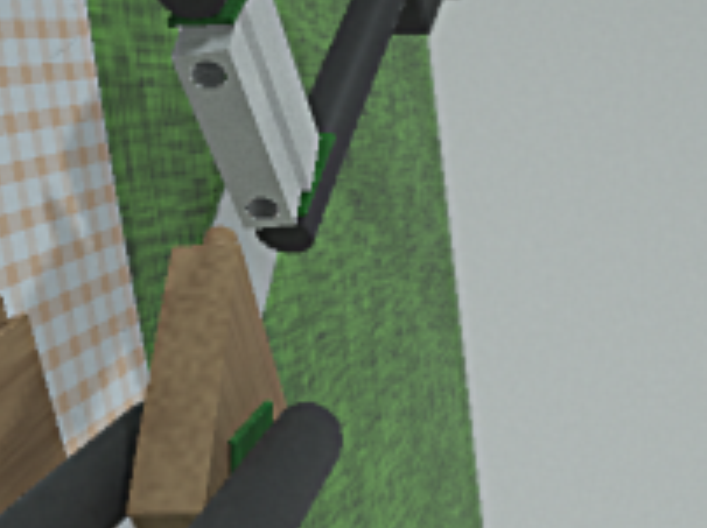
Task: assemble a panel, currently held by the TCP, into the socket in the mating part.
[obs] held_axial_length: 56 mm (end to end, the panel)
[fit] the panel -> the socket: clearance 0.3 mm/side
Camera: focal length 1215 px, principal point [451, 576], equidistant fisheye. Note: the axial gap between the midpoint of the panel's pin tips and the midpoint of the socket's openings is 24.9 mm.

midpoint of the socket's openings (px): [236, 145]
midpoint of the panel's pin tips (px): [240, 299]
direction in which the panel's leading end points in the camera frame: [0.01, -0.90, 0.44]
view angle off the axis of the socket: 45°
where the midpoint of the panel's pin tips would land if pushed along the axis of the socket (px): [260, 197]
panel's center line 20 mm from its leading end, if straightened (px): [224, 393]
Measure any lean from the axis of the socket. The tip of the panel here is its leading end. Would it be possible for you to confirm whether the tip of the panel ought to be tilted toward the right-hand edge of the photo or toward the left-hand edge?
It ought to be tilted toward the right-hand edge.
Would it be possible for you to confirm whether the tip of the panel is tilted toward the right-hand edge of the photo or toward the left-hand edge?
It is tilted toward the left-hand edge.
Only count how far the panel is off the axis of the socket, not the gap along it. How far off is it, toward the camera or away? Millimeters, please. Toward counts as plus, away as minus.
-12.2 mm
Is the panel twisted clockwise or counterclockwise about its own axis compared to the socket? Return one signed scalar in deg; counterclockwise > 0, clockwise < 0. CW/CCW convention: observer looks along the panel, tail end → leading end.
-6
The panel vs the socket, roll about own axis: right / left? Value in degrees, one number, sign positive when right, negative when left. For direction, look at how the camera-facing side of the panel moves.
+6
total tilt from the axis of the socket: 2°
